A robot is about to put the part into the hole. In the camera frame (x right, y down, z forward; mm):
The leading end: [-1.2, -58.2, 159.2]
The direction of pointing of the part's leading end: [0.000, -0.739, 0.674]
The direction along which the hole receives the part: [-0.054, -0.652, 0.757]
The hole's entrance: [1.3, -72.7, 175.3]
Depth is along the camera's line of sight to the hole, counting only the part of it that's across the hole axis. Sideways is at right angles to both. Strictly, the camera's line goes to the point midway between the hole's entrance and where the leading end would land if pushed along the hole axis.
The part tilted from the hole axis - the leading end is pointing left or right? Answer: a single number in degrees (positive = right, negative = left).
+4.1
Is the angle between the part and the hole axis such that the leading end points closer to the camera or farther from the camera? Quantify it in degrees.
closer, 6.3 degrees
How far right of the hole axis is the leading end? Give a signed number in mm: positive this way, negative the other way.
-3.8
